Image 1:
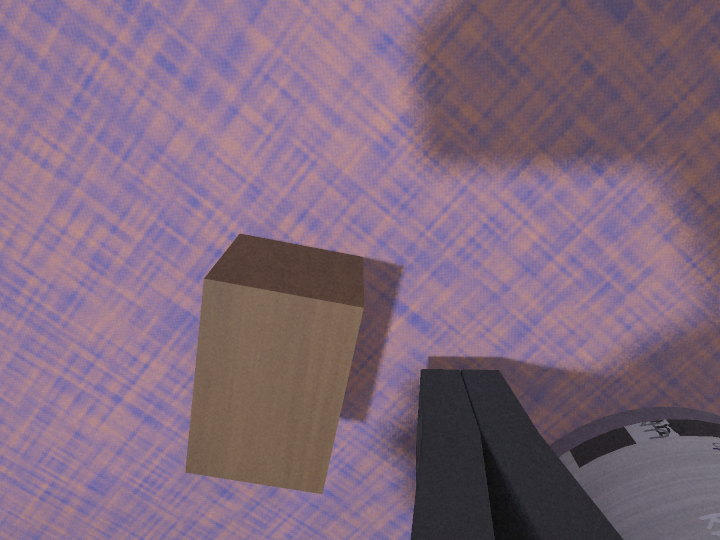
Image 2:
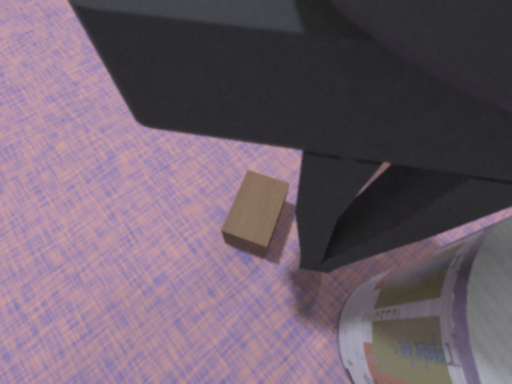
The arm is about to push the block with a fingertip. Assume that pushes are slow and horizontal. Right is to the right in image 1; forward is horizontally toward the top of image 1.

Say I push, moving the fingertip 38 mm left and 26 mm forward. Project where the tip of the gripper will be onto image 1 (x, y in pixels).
(285, 306)

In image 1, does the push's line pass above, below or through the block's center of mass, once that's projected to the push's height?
Above it

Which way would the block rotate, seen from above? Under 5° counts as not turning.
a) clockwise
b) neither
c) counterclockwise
c
